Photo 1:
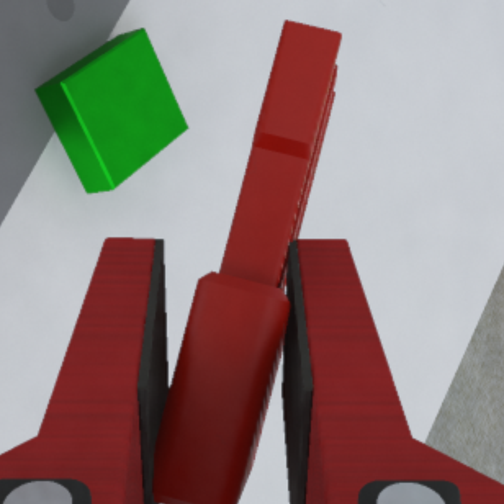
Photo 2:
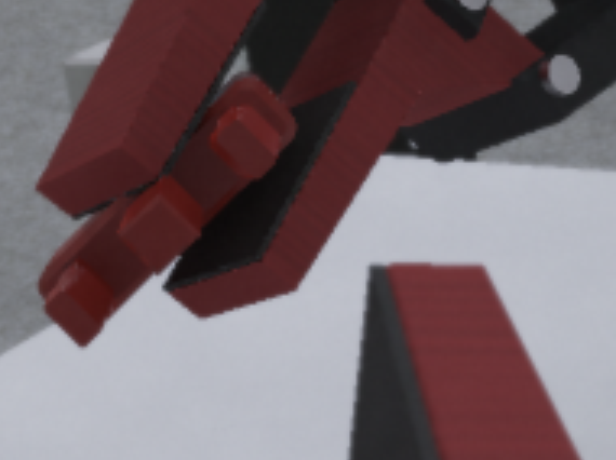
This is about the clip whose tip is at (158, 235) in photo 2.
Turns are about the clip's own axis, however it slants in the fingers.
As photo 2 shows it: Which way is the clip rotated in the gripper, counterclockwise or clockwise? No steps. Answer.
clockwise

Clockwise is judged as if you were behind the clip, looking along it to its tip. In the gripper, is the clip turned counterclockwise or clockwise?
counterclockwise
